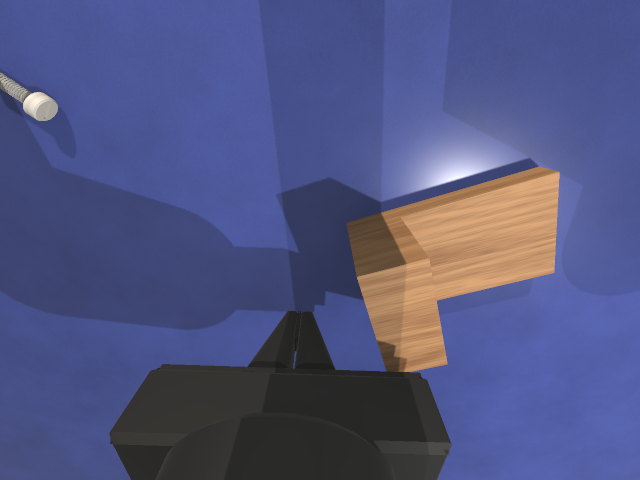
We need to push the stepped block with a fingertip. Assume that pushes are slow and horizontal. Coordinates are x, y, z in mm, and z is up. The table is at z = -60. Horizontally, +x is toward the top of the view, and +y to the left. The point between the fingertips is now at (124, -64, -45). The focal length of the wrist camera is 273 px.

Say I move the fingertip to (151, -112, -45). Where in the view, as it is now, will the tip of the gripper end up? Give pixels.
(388, 279)

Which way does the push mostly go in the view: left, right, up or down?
right

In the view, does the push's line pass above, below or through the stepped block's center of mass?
Through it

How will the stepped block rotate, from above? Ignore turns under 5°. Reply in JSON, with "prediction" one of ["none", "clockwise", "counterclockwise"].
{"prediction": "none"}
